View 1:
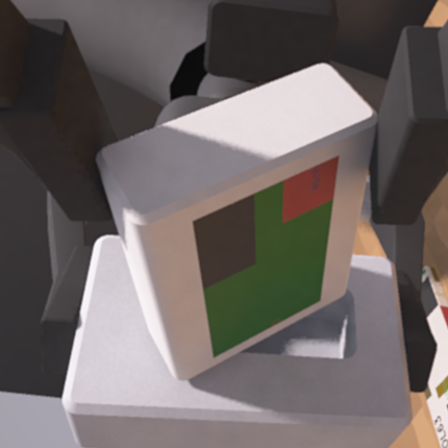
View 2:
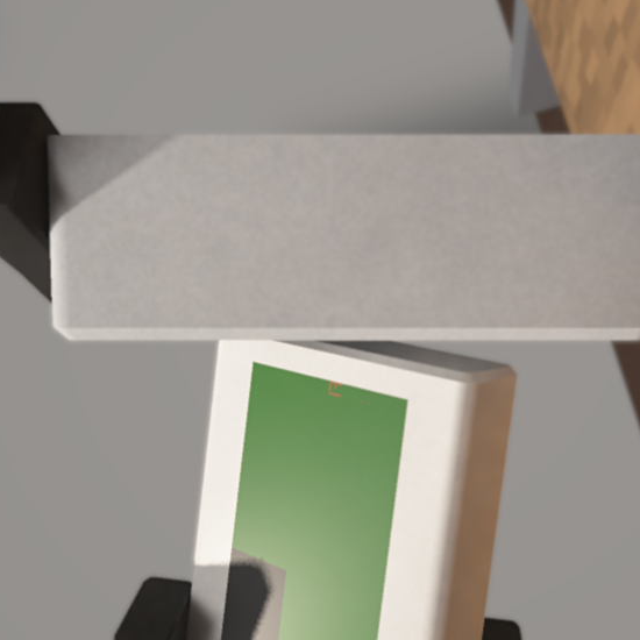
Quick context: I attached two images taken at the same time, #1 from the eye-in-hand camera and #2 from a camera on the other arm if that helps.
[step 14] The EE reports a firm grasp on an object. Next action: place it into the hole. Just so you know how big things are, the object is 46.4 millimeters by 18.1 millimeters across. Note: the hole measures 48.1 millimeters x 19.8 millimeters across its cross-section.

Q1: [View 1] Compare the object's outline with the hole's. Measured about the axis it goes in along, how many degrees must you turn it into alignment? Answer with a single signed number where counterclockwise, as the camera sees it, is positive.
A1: -31.0 degrees
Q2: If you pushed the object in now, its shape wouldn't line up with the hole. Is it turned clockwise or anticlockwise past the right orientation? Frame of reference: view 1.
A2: It's turned anticlockwise past it.
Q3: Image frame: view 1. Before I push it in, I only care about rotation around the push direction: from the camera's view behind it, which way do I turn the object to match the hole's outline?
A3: Clockwise
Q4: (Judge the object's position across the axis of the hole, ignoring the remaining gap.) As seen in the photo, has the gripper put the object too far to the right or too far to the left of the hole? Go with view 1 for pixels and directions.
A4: It has put it too far to the left.
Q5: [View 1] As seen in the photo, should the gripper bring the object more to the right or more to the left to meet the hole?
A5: It should bring it more to the right.
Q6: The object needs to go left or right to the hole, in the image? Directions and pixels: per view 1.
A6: Right
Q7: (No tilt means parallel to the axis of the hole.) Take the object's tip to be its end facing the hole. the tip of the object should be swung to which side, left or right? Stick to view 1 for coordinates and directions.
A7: left
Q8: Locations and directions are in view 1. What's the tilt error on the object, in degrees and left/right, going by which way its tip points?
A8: 7.2° right
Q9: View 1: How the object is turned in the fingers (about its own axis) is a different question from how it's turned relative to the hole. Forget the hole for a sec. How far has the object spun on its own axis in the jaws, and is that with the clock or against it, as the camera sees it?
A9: 31.0 degrees against the clock
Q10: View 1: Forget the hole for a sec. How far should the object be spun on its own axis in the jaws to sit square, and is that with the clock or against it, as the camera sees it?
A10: 31.0 degrees with the clock
